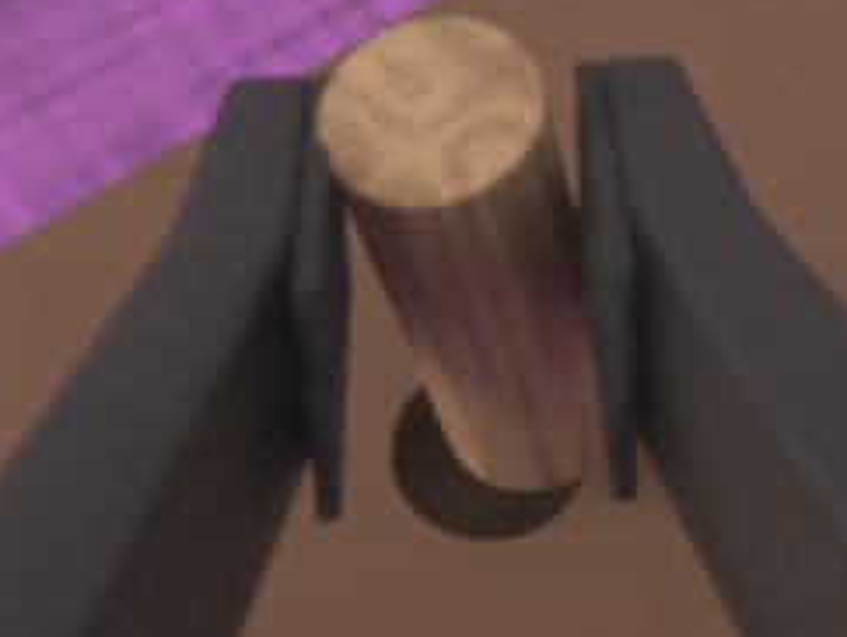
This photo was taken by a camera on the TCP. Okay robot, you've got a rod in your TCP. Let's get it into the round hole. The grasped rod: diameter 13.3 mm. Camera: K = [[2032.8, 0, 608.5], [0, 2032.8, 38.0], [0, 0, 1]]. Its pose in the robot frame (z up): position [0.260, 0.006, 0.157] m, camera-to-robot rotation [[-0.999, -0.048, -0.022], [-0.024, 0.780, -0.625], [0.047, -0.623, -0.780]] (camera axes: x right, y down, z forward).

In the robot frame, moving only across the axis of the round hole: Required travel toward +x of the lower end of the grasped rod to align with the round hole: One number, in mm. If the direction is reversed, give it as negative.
3.3

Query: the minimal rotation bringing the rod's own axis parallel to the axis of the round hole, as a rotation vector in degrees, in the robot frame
[2, -10, 0]

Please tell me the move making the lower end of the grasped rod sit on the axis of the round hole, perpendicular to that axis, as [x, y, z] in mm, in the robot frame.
[3.3, 0.5, 0.0]

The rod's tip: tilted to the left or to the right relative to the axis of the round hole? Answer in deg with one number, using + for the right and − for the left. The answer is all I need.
10.1

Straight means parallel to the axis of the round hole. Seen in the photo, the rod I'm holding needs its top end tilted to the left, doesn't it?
No

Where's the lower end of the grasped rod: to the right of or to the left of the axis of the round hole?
Right

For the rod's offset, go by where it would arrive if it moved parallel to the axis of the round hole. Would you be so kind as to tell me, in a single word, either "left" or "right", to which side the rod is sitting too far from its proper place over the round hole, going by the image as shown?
right

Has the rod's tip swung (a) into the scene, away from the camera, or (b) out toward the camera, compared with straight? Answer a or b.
a
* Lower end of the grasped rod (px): [534, 405]
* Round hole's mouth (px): [489, 448]
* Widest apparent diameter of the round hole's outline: 199 px
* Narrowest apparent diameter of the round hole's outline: 179 px
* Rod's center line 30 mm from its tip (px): [457, 187]
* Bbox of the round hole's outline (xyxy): [389, 360, 588, 541]
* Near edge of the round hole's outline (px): [487, 541]
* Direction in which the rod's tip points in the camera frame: [0.13, 0.59, 0.80]

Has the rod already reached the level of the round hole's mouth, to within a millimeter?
No
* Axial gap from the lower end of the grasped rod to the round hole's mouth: 6.1 mm
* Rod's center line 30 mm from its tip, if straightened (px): [543, 170]
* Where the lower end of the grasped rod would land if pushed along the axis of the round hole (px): [533, 444]
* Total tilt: 10.3°
